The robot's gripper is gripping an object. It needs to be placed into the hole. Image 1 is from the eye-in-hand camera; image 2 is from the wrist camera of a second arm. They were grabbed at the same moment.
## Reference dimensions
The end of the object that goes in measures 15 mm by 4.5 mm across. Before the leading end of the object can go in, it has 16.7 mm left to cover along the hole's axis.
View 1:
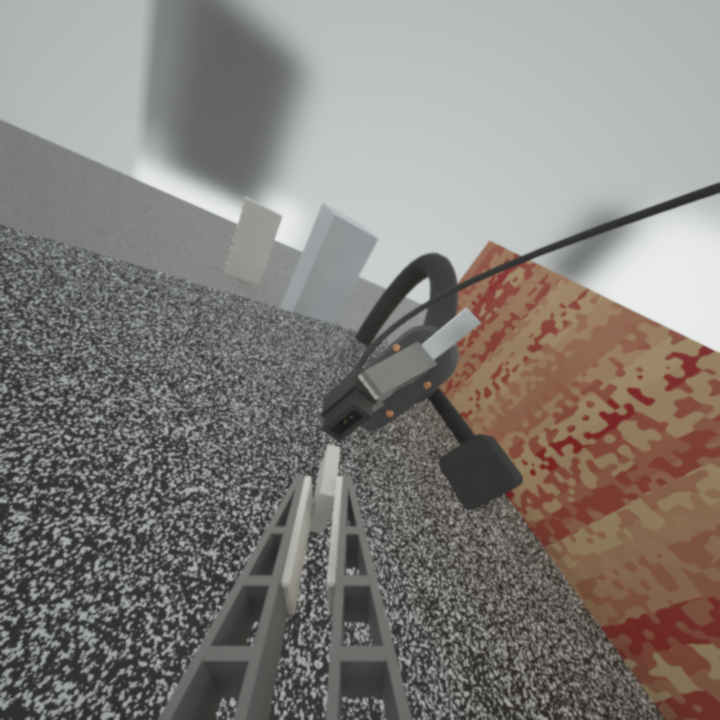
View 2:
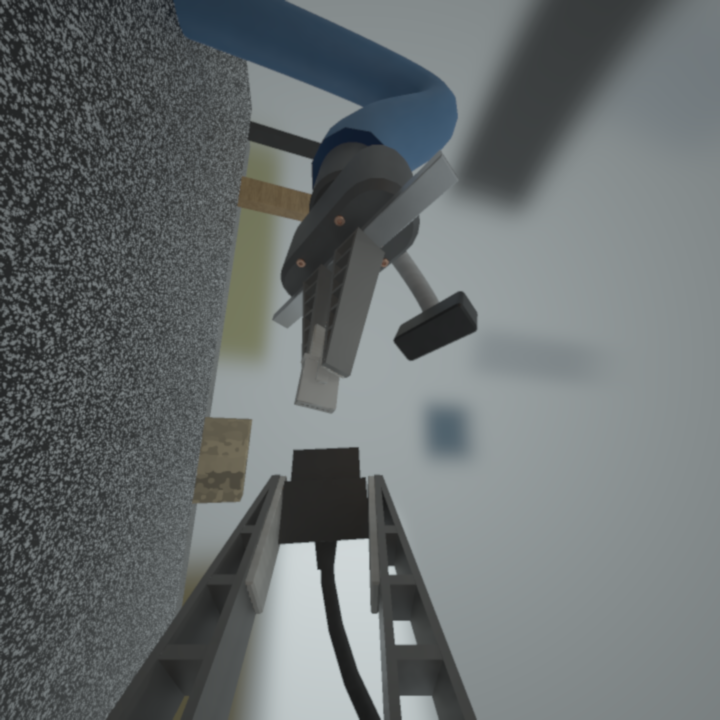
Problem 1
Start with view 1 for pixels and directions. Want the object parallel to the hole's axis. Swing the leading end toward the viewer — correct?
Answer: Yes
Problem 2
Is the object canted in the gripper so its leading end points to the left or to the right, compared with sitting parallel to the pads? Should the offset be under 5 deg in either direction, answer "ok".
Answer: ok
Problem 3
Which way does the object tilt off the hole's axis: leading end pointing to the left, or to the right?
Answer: Left
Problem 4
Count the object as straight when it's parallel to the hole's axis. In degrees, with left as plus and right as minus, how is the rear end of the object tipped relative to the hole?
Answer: -2°
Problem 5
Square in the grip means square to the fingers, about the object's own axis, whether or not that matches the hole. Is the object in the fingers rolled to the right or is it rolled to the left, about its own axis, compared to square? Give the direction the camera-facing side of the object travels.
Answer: Right
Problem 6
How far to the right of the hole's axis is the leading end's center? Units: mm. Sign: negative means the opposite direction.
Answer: -4.2
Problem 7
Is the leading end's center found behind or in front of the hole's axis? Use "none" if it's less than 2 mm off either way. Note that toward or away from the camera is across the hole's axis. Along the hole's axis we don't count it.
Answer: Behind
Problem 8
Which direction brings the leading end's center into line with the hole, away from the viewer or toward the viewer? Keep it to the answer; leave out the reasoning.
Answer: Toward
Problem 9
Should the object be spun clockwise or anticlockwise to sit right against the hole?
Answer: clockwise
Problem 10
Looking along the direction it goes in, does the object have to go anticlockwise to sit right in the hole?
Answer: No
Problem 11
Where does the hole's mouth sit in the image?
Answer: (346, 423)
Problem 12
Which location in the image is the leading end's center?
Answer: (328, 460)
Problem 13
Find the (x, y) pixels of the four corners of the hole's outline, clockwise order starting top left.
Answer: (329, 430), (354, 409), (363, 416), (338, 436)
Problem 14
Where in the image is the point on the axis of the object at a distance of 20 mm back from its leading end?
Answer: (321, 513)
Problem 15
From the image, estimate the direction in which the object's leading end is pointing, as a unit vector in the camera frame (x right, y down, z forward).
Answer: [0.00, -0.41, 0.91]
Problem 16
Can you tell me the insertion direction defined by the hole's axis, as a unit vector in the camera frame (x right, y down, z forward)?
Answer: [0.05, -0.49, 0.87]
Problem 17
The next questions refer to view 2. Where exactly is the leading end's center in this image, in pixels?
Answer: (315, 407)
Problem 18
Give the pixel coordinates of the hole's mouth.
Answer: (327, 452)
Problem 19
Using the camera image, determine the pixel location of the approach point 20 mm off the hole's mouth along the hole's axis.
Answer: (328, 396)
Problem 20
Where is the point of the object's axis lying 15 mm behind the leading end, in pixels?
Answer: (320, 373)
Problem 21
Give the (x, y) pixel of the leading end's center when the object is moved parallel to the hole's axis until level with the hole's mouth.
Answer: (313, 454)
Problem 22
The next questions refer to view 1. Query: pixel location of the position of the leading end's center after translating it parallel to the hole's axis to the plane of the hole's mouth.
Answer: (335, 427)
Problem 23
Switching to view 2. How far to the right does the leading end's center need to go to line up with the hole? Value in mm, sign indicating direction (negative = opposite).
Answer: 4.7
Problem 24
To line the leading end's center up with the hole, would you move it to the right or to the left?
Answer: Right
